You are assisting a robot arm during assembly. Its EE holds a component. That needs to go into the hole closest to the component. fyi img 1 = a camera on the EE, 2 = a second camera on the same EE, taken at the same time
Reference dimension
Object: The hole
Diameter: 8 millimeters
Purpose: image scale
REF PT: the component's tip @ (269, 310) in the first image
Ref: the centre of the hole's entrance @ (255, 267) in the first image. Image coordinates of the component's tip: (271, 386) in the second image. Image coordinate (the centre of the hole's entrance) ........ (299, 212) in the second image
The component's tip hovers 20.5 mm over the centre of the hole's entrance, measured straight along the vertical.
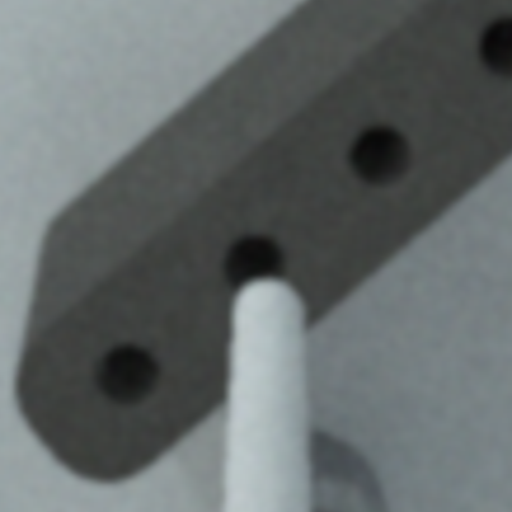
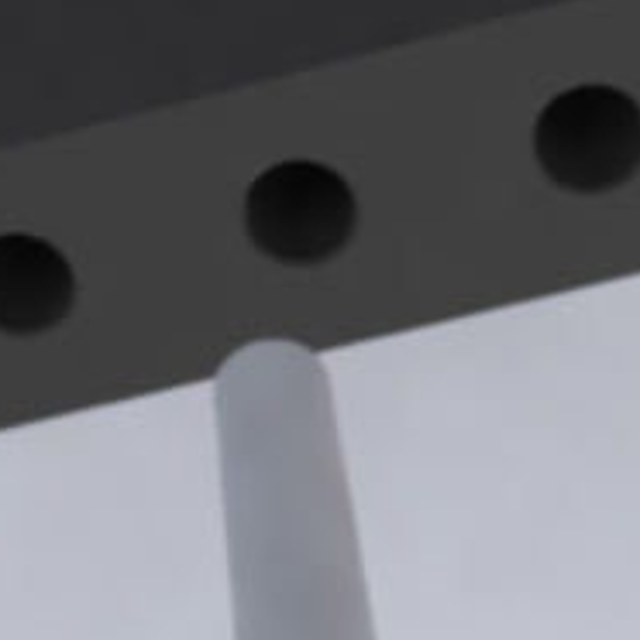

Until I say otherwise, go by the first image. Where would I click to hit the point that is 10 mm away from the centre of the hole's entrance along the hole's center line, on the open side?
(261, 298)
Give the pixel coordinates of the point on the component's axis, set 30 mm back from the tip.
(267, 457)
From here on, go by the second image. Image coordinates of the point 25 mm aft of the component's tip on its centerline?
(300, 603)
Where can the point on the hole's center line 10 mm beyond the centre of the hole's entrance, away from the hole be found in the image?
(295, 276)
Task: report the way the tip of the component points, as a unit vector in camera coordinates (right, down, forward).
[-0.10, -0.48, 0.87]
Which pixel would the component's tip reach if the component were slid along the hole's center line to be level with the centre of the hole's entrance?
(282, 244)
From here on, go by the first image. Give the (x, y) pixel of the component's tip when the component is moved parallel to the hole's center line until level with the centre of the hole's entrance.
(256, 245)
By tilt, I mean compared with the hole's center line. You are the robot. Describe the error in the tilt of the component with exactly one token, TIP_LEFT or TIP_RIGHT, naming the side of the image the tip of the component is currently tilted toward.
TIP_RIGHT
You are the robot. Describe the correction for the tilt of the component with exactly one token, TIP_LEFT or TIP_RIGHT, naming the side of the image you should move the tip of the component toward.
TIP_LEFT
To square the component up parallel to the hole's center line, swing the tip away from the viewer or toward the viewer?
Away
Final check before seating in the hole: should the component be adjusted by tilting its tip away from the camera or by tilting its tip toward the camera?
It should be adjusted by tilting its tip 2° away from the camera.
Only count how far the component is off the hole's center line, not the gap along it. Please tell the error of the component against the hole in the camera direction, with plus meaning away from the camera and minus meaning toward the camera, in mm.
-2.7 mm
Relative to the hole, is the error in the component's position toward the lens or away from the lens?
Toward the lens
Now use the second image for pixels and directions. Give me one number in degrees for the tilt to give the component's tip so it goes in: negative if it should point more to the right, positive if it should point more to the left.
-6°
